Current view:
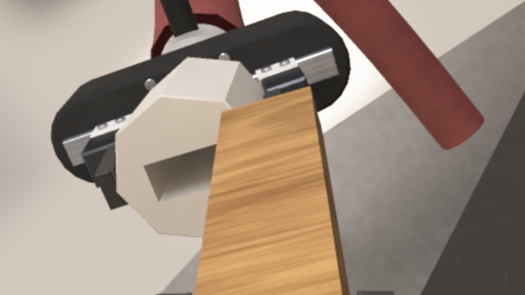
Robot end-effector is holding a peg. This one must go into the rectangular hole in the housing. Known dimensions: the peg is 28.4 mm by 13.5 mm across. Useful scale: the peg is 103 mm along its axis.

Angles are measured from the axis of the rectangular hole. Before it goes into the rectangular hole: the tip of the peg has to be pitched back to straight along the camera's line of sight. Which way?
Away from the lens

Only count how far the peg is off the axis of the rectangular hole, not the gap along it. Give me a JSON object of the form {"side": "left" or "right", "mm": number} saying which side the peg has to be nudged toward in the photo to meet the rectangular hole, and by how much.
{"side": "left", "mm": 19.8}

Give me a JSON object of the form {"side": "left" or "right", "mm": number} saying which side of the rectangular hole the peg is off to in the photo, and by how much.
{"side": "right", "mm": 19.8}

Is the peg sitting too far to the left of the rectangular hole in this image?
No

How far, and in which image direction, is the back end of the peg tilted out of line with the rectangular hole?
4.5° to the right

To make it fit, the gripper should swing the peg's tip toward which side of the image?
Right

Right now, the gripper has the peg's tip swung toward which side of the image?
Left

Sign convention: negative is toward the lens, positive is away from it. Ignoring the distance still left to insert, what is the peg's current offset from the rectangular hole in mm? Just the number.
-25.7
